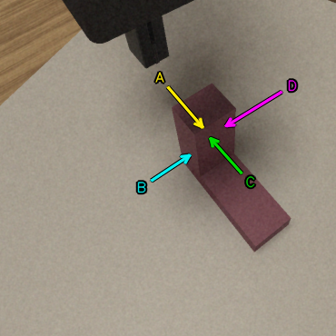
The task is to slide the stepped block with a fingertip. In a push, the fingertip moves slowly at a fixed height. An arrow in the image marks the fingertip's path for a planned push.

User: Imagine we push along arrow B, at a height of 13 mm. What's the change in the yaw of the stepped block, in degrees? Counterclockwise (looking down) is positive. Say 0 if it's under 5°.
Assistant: -13
